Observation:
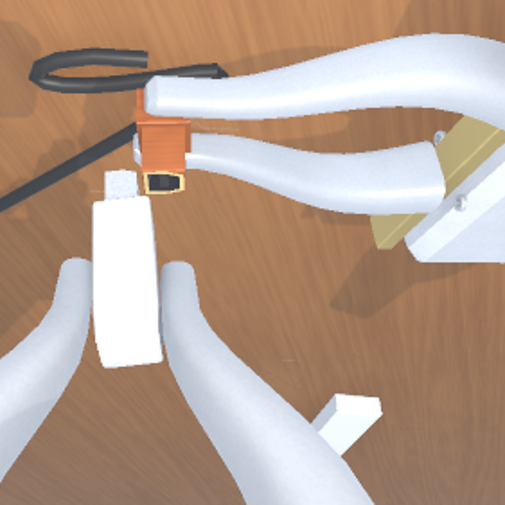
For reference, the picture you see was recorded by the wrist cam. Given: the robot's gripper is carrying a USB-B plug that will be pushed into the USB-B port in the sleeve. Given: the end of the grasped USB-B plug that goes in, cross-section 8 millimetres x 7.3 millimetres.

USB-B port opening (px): (164, 183)
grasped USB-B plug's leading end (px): (122, 182)
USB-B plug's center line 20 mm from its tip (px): (125, 242)
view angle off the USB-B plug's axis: 41 degrees
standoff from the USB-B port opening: 1.9 mm
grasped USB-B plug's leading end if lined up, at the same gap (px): (164, 189)
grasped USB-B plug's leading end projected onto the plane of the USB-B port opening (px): (122, 175)
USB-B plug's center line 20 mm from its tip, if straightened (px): (119, 257)

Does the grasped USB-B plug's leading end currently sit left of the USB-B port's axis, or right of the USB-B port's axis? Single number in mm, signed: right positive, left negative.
-10.2

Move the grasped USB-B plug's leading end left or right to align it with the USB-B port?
right

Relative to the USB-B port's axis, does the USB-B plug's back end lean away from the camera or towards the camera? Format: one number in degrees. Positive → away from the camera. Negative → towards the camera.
-18

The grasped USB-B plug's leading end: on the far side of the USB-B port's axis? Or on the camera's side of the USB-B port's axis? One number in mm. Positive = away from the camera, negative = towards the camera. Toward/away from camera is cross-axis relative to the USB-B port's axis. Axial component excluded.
-3.3

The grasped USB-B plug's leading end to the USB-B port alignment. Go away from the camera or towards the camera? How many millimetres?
3.3 mm away

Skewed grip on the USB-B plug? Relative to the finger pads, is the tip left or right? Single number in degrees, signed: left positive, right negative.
+3

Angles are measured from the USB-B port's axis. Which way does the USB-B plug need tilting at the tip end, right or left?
Right

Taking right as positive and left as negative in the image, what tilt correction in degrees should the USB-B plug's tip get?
4°
